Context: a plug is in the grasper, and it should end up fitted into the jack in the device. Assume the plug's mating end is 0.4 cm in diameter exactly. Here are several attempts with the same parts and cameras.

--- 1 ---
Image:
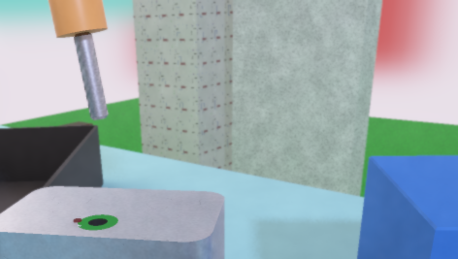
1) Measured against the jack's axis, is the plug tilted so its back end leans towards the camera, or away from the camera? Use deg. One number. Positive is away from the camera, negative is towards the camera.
5.7
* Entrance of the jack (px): (97, 222)

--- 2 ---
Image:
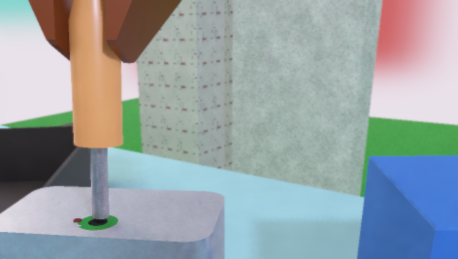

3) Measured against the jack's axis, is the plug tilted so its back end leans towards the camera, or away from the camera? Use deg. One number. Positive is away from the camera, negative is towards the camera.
3.2
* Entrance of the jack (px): (97, 222)

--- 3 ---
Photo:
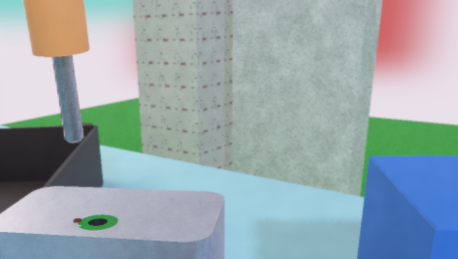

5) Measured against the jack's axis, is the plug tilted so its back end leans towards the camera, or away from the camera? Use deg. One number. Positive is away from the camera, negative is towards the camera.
-6.5
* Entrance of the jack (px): (97, 222)

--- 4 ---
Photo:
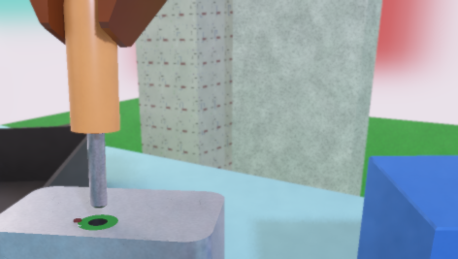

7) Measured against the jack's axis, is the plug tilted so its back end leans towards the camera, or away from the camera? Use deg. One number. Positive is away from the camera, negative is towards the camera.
3.3
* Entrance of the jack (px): (97, 222)
